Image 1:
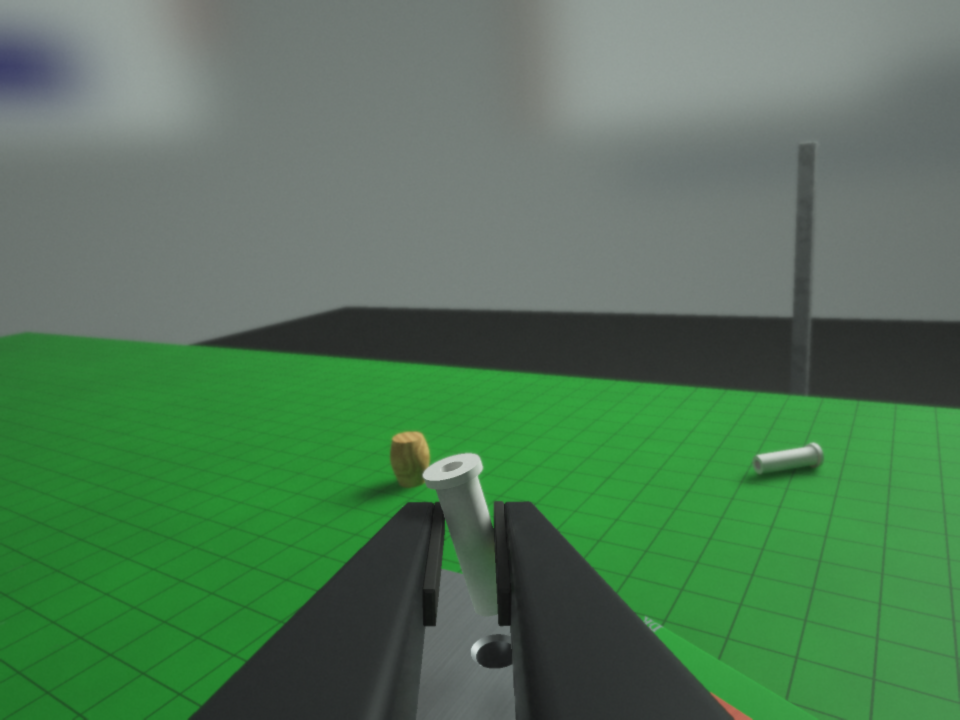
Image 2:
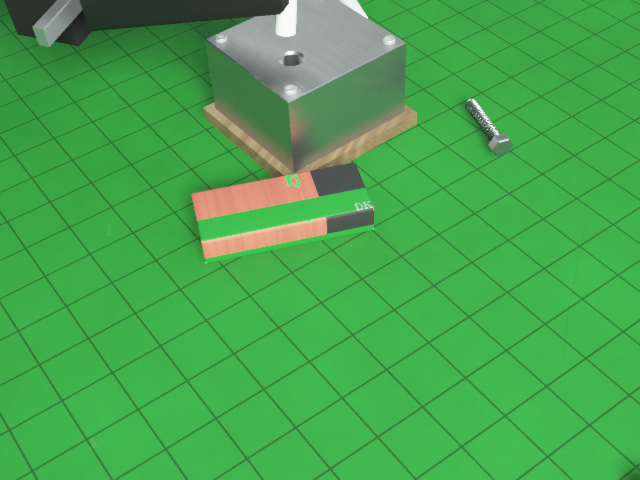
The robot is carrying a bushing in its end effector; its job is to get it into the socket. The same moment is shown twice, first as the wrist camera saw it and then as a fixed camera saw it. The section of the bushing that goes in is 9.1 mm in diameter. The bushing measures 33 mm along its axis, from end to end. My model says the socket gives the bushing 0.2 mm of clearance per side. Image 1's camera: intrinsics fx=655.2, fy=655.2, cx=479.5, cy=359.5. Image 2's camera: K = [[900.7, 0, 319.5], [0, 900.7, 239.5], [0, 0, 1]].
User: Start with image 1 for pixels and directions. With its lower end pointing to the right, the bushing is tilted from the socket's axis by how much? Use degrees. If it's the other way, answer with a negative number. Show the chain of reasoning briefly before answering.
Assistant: Lower end at [494, 602]
30 mm back along its center line: [455, 478]
If it were straight, that would be at [483, 474]
The difference has a component of 29.0 px to the left
At about 4.82 px/mm, that's 29.0 / 4.82 = 6.0 mm
Its back end leans asin(6.0 / 30) = 12° that way, so its lower end points to the right
Answer: 12
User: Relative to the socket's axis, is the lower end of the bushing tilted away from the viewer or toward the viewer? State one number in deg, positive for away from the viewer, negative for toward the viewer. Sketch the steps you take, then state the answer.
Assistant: If it were straight, the bushing would be seen about 56° from end-on
It's seen about 58° from end-on
Its back end leans 58 - 56 = 2° away from the viewer, so its lower end points toward the viewer
Answer: -2
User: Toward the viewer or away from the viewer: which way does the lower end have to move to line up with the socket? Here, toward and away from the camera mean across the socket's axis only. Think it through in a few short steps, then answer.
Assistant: Image 1: lower end at [494, 602], socket at [496, 650]
Image 2: lower end at [285, 32], socket at [291, 58]
Let g be the gap along the axis, d the offset away from image 1's camera, and s the offset to the right in image 1
s ≈ 0.4 mm
In image 1 it looks 9.5 mm out along the axis: 0.79 g + 0.61 d = 9.5
In image 2 it looks -1.8 mm across the axis (right is positive): 0.92 d - 0.4 s = -1.8
Solving: g = 13.4 mm, d = -1.8 mm
Answer: away
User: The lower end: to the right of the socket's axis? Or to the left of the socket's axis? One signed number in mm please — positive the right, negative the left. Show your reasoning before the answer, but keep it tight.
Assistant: Lower end at [494, 602], socket at [496, 650]
Gap along the axis ≈ 13.3 mm
Pushed straight in, it lands at [498, 655]
Its miss has a component of 1.8 px to the right
Scale that way ≈ 4.47 px/mm
Offset = 1.8 / 4.47 = 0.4 mm
Answer: 0.4
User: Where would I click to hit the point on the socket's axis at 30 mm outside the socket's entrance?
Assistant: [486, 529]
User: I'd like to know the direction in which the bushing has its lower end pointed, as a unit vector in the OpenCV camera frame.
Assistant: [0.28, 0.94, 0.21]
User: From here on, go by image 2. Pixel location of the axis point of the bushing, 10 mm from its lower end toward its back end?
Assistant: [286, 10]
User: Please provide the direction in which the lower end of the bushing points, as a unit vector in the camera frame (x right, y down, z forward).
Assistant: [-0.05, 0.82, 0.58]
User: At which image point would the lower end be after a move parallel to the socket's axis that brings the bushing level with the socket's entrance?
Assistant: [287, 58]
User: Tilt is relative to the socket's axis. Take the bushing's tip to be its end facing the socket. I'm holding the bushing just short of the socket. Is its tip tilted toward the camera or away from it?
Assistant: Toward the camera.
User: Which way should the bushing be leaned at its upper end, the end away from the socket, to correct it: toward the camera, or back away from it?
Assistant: Toward the camera
